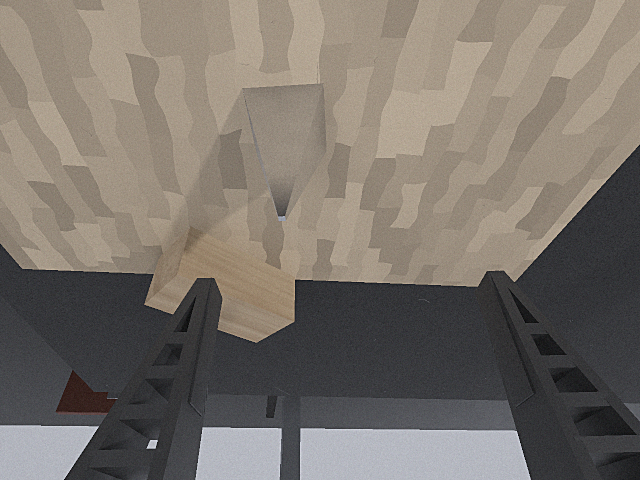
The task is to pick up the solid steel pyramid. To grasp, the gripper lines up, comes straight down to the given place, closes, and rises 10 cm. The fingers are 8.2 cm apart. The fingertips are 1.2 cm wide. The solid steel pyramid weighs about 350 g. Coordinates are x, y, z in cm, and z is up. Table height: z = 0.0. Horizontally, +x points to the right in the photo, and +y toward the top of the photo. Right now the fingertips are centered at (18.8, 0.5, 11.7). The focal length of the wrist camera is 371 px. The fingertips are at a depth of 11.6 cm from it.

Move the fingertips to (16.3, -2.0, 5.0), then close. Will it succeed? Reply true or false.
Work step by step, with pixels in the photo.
Open fingertips: (199, 198) and (369, 194)
Their height above the table: 5.0 cm
Way in: clear.
The fingers overlap it by 1.7 cm from their tips.
Width at the pads: 1.4 cm
Once gripped, the pads press on it about 15° from head-on.
Weight: about 350 g
Center of mass: (286, 143), 0.5 cm horizontally from the middle of where it's gripped
The pads can hold that.
Answer: true
